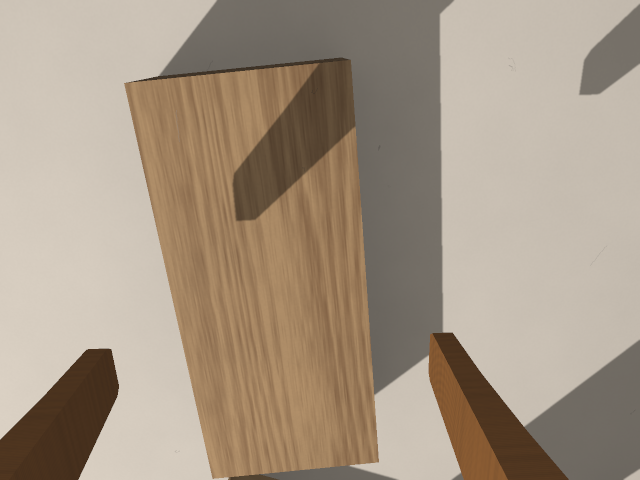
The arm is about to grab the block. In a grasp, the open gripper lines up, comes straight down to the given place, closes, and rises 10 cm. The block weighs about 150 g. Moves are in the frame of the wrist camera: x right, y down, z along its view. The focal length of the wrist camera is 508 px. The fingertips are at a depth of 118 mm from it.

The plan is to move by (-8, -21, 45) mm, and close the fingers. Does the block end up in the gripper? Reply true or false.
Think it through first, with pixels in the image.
Open fingertips: (146, 268) and (374, 258)
Their height above the table: 18 mm
Way in: clear.
The fingers overlap it by 15 mm from their tips.
Width at the pads: 57 mm
Once gripped, the pads press on it head-on.
Weight: about 150 g
Center of mass: (273, 278), 6 mm horizontally from the middle of where it's gripped
The pads can hold that.
Answer: true
